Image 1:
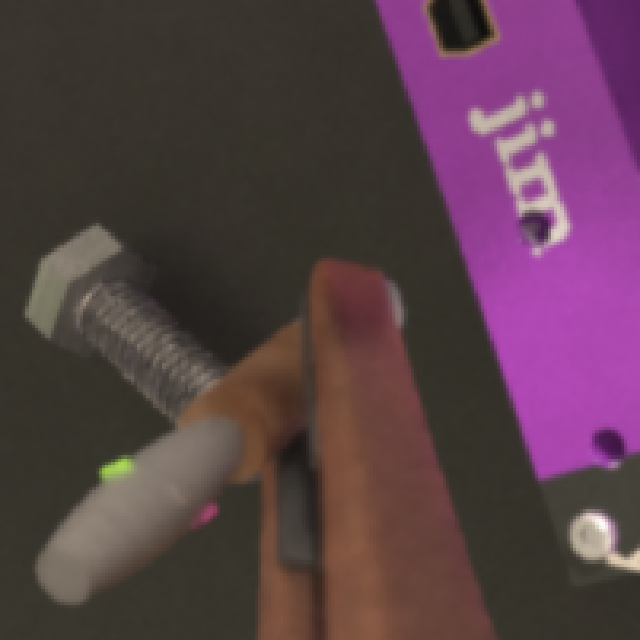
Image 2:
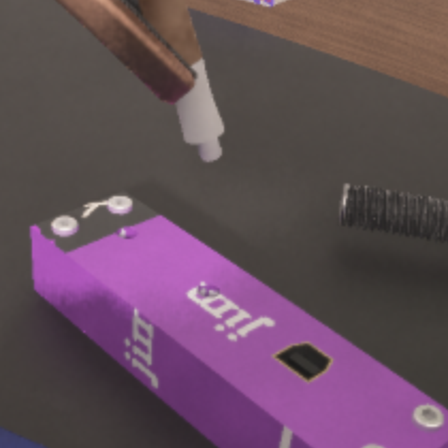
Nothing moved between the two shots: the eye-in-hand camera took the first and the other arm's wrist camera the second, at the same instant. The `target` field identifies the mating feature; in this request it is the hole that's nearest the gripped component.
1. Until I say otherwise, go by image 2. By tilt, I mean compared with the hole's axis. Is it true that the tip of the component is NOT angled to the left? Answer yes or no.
yes
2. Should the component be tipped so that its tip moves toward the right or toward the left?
Its tip should move toward the left.
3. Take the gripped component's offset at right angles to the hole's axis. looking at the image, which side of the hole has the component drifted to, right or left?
left
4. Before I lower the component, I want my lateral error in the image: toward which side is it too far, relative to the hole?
The left.
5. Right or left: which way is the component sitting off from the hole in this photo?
left
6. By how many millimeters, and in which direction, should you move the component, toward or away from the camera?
3.0 mm toward the camera
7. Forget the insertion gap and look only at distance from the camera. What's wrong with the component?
Too far from the camera.
